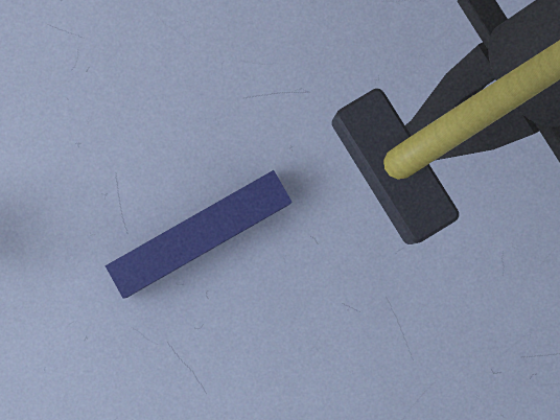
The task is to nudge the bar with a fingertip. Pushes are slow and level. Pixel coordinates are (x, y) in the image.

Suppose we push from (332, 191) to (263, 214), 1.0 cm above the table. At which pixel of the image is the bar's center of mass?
(199, 234)

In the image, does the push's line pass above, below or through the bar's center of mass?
Through it

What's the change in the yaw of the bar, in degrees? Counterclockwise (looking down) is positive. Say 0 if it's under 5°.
0
